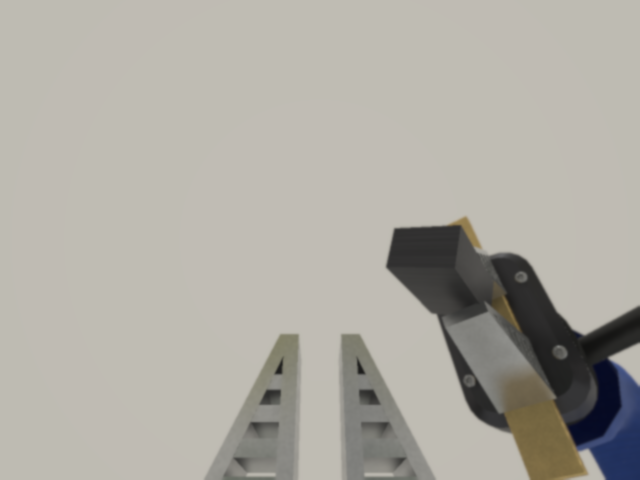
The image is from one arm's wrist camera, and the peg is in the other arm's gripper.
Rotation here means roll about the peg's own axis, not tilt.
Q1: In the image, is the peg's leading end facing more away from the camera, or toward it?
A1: toward

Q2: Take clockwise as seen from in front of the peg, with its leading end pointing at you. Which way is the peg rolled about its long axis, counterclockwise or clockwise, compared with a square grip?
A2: clockwise
